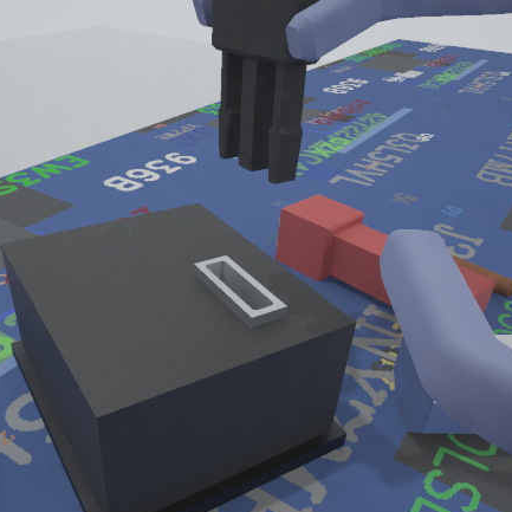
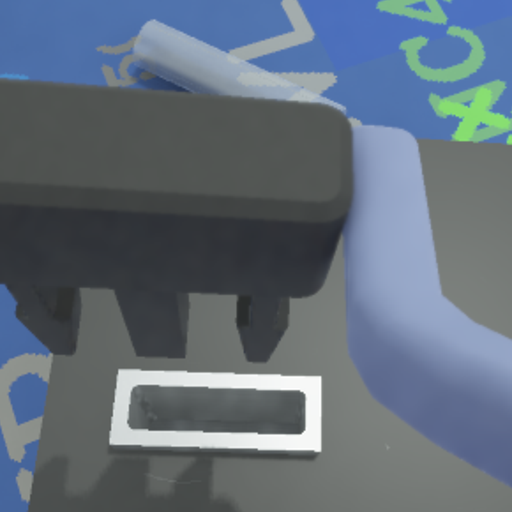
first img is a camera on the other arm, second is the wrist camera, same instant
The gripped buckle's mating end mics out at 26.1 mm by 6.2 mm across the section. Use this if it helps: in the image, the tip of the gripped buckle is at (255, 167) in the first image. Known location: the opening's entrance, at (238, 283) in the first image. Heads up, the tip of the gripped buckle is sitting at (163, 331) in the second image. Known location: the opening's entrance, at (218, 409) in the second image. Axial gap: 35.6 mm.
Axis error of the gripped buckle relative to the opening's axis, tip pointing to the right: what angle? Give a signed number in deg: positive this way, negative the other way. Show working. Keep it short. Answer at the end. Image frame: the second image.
Tip at (163, 331)
30 mm back along its center line: (138, 212)
If it were straight, that would be at (120, 208)
The difference has a component of 18.7 px to the right
At about 13.33 px/mm, that's 18.7 / 13.33 = 1.4 mm
Its upper end leans asin(1.4 / 30) = 3° that way, so its tip points to the left
Final answer: -3
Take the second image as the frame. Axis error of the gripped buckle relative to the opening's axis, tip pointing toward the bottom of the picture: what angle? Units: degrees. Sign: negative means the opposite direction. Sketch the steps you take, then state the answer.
Tip at (163, 331)
30 mm back along its center line: (138, 212)
If it were straight, that would be at (120, 208)
The difference has a component of 3.3 px toward the bottom of the picture
At about 11.77 px/mm, that's 3.3 / 11.77 = 0.3 mm
Its upper end leans asin(0.3 / 30) = 1° that way, so its tip points toward the top of the picture
Final answer: -1
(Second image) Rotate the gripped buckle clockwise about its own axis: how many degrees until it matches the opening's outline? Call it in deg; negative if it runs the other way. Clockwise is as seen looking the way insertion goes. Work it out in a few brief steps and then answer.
Across its tip, its midline runs from (54, 327) to (269, 336)
Matched to the opening, that would run from (54, 325) to (269, 337)
So it's rolled about 1° anticlockwise
Final answer: +1
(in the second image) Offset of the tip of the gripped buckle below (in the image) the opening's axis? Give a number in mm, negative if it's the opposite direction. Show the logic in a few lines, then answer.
Tip at (163, 331), opening at (218, 409)
Gap along the axis ≈ 35.6 mm
Pushed straight in, it lands at (189, 405)
Its miss has a component of 4.0 px toward the top of the picture
Scale that way ≈ 6.52 px/mm
Offset = 4.0 / 6.52 = 0.6 mm
Final answer: -0.6
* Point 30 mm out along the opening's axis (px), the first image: (245, 183)
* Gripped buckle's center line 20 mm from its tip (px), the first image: (260, 77)
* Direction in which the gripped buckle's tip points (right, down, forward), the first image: [-0.02, 0.84, 0.55]
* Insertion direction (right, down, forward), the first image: [-0.03, 0.81, 0.59]
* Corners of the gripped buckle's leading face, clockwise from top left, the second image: (58, 300), (270, 310), (268, 363), (50, 354)
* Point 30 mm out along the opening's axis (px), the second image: (206, 352)
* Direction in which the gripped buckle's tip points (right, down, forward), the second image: [-0.13, 0.38, 0.92]
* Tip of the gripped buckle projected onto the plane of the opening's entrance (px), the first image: (244, 291)
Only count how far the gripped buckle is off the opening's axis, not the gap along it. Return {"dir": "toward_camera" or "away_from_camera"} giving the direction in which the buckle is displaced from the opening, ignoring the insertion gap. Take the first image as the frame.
{"dir": "toward_camera"}
